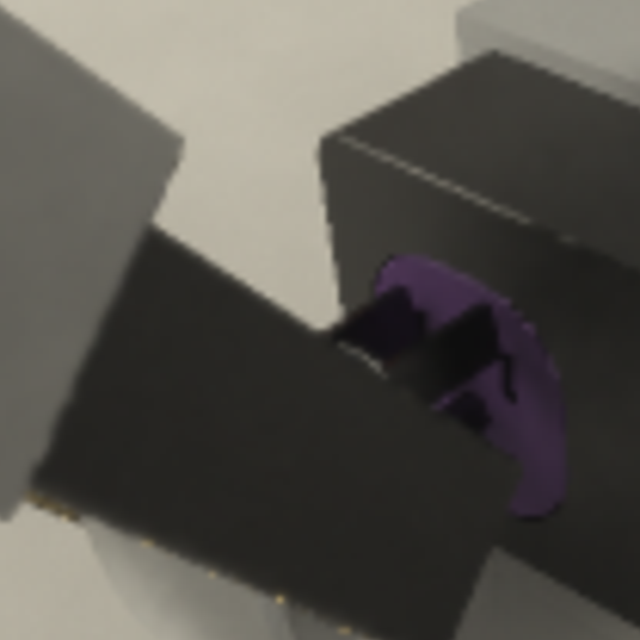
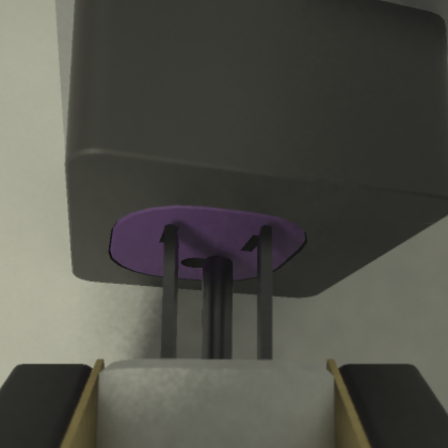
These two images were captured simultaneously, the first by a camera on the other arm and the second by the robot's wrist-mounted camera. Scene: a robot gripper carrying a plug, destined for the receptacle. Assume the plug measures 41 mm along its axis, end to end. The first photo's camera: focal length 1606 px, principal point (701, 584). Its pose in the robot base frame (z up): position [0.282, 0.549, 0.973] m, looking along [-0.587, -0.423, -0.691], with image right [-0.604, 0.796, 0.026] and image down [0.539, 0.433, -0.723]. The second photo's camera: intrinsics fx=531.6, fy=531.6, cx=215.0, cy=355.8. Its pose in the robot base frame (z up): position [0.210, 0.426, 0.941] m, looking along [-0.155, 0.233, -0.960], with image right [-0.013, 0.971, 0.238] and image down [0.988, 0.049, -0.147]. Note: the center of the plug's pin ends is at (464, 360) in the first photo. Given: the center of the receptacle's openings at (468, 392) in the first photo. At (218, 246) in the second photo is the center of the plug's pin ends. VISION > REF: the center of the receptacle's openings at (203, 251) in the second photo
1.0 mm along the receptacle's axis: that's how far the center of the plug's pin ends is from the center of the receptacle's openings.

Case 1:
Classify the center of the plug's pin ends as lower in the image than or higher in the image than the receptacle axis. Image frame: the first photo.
higher

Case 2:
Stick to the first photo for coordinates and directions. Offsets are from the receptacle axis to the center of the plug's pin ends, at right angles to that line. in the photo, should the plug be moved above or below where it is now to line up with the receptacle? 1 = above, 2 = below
2

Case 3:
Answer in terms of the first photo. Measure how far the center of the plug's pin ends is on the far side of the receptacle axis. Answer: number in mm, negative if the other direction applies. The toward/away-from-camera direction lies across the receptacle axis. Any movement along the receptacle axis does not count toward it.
-4.5

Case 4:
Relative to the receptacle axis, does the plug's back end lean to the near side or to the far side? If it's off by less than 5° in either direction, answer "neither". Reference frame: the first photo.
neither

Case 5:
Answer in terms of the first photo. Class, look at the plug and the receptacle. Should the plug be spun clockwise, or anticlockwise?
clockwise

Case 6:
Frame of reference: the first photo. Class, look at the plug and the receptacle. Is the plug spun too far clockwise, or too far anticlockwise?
anticlockwise
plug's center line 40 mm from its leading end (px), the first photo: (173, 556)
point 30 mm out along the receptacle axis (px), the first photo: (264, 532)
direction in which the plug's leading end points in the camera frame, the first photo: [0.60, -0.54, 0.59]
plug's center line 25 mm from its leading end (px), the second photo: (215, 416)
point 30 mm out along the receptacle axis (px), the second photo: (200, 445)
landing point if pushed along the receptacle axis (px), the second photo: (218, 239)
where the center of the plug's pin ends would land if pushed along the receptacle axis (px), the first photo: (471, 356)

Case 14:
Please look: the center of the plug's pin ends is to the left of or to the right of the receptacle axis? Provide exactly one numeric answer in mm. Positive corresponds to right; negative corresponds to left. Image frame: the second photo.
2.1

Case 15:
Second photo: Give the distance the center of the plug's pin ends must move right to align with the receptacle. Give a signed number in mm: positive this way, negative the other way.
-2.1
